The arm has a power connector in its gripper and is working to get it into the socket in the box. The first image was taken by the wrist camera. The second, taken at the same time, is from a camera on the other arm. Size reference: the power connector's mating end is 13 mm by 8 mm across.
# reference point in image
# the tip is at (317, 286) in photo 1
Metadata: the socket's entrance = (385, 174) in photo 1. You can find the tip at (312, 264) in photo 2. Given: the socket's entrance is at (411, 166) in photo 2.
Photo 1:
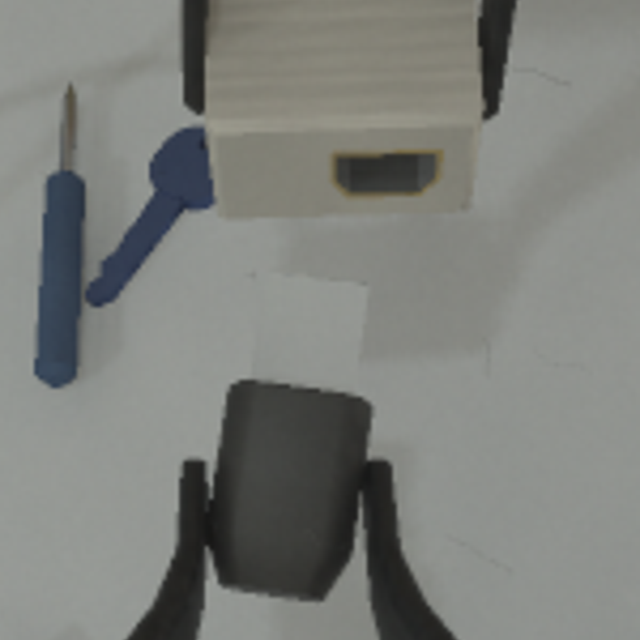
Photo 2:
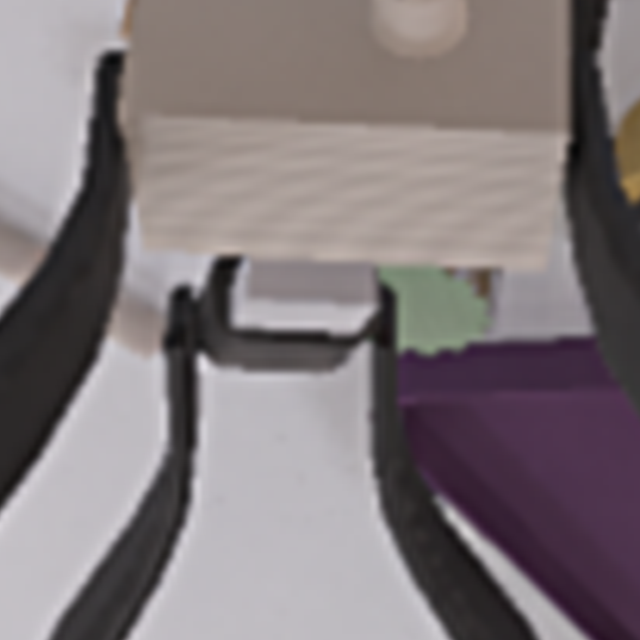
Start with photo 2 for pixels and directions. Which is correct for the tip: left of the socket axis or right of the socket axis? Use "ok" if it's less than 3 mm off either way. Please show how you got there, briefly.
Tip at (312, 264), socket at (411, 166)
Gap along the axis ≈ 18.3 mm
Pushed straight in, it lands at (308, 172)
Its miss has a component of 102.9 px left
Scale that way ≈ 10.87 px/mm
Offset = 102.9 / 10.87 = 9.5 mm
Answer: left

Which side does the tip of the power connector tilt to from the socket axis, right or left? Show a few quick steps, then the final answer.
Tip at (312, 264)
30 mm back along its center line: (279, 317)
If it were straight, that would be at (318, 388)
The difference has a component of 39.6 px left
At about 8.89 px/mm, that's 39.6 / 8.89 = 4.5 mm
Its back end leans asin(4.5 / 30) = 9° that way, so its tip points right
Answer: right

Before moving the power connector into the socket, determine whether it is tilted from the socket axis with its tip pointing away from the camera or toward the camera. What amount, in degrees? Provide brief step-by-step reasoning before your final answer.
Tip at (312, 264)
30 mm back along its center line: (279, 317)
If it were straight, that would be at (318, 388)
The difference has a component of 65.1 px away from the camera
At about 8.12 px/mm, that's 65.1 / 8.12 = 8.0 mm
Its back end leans asin(8.0 / 30) = 15° that way, so its tip points toward the camera
Answer: toward, 15°

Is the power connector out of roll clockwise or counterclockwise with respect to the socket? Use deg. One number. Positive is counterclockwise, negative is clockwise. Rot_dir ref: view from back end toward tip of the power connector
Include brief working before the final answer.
Across its tip, its midline runs from (247, 261) to (377, 267)
Matched to the socket, that would run from (247, 257) to (377, 271)
So it's rolled about 3° clockwise
Answer: -3

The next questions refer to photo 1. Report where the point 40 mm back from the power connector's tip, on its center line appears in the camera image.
(271, 592)

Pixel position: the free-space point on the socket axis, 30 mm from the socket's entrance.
(394, 368)

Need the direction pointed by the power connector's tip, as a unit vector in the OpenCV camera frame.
[0.15, -0.98, 0.15]

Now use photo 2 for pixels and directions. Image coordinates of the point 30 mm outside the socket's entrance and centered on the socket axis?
(405, 310)

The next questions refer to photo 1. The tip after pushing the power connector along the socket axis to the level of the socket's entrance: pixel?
(315, 171)
